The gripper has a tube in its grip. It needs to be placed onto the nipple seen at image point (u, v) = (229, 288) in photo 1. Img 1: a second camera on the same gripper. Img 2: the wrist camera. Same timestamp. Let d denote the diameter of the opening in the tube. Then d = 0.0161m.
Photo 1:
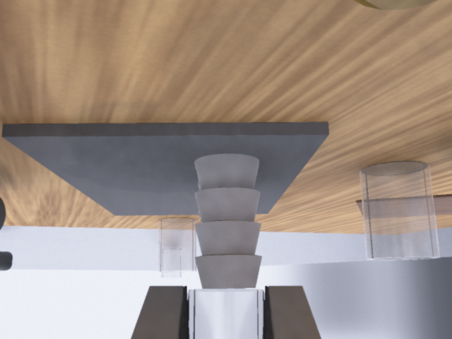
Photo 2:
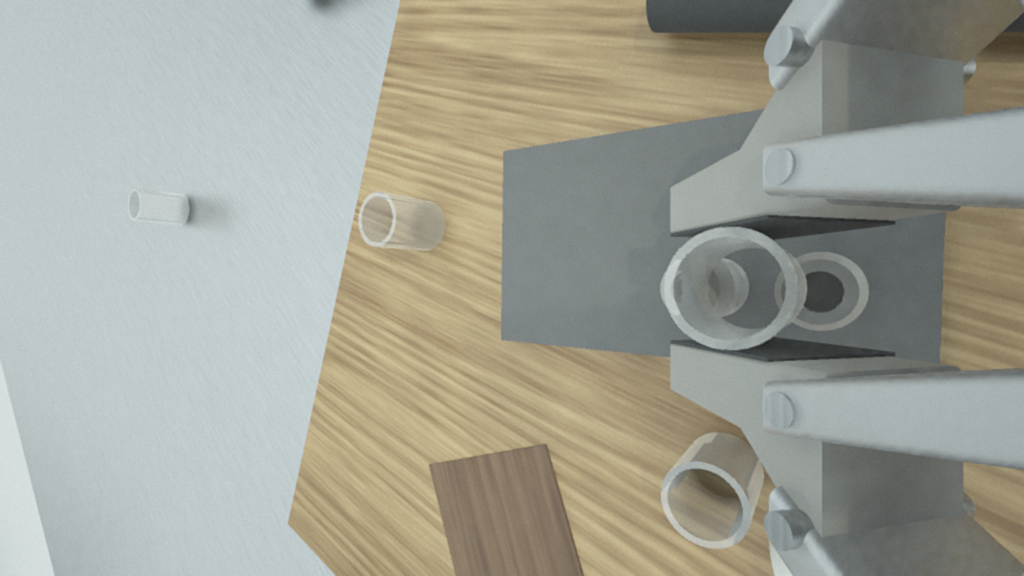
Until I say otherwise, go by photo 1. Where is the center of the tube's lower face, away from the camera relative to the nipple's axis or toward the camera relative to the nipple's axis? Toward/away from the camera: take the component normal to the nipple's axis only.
Away
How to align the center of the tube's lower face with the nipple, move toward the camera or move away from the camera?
Toward
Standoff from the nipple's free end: 0.3 mm
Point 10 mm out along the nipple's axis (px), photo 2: x=818, y=293
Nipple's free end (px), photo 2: x=818, y=292
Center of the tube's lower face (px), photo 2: x=750, y=288
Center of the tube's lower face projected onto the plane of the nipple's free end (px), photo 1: x=225, y=288
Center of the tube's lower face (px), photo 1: x=225, y=289
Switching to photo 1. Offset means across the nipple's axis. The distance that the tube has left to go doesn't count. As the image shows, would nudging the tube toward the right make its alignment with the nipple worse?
No
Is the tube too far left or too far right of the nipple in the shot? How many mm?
Left, 0.7 mm
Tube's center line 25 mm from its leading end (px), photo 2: x=726, y=288
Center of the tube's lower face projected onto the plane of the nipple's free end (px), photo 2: x=750, y=288
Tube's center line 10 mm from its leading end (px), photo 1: x=225, y=331
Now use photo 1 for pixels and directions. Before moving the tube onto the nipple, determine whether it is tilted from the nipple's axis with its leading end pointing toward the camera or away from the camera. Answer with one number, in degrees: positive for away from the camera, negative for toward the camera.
-1
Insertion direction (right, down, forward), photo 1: [-0.01, -0.97, 0.23]
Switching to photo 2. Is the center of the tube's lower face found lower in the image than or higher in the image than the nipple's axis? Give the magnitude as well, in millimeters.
Higher, 0.6 mm
